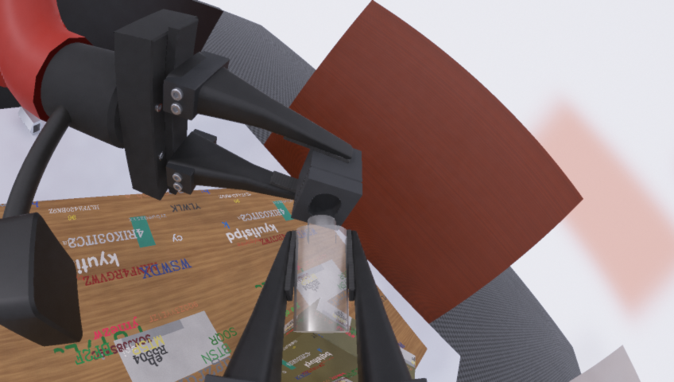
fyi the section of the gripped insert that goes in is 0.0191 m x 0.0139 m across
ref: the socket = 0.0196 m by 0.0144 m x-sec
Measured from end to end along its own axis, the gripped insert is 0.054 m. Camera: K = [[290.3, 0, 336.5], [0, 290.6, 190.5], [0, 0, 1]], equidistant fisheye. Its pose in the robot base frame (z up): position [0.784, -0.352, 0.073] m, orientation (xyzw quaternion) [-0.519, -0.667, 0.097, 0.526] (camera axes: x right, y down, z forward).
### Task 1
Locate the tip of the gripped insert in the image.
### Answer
[321, 222]

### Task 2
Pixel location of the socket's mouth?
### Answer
[324, 207]

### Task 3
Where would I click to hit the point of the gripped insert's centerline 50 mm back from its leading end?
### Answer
[321, 324]

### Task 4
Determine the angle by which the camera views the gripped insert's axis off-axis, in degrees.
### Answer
67 degrees

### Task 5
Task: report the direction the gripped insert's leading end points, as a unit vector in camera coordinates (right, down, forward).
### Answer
[-0.01, -0.87, 0.49]

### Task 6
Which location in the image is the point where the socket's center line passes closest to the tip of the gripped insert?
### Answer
[323, 214]

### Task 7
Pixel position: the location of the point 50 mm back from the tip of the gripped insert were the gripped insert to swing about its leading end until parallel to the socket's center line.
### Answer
[312, 319]

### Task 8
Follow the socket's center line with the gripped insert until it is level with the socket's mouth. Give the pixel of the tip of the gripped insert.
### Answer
[322, 214]

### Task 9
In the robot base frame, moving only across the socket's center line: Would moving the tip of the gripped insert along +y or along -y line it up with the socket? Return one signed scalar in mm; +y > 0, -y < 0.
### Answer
-2.8

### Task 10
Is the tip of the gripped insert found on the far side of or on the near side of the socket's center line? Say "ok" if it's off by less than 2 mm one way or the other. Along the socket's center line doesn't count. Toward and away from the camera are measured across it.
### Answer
Far side

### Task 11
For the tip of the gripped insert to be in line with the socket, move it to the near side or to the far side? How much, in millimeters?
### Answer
Near side, 6.2 mm

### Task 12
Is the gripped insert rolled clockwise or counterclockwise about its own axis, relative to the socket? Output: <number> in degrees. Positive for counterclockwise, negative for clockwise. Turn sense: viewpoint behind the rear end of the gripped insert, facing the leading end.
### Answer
21

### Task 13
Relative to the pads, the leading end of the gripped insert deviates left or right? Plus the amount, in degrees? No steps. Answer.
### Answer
0 degrees

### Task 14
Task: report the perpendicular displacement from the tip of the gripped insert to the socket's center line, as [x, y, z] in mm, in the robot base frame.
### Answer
[1.2, -2.8, 5.4]

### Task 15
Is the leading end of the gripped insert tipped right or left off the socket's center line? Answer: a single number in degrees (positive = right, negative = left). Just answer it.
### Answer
-5

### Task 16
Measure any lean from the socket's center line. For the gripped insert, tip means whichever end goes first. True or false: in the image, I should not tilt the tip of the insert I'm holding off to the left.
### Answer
True

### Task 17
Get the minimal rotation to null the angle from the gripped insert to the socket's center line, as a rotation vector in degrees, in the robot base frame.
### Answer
[-2, -9, -11]

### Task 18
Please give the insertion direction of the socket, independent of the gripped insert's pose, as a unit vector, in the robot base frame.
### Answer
[-0.97, 0.00, 0.23]

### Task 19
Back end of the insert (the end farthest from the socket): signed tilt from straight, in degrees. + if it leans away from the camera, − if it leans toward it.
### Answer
13°

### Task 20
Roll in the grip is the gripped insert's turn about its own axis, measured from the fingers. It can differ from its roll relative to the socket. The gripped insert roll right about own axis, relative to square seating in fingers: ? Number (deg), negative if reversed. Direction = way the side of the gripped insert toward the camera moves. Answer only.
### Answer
0

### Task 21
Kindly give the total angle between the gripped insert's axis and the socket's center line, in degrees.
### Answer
14 degrees

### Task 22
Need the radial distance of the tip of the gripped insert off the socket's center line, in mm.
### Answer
6.2 mm
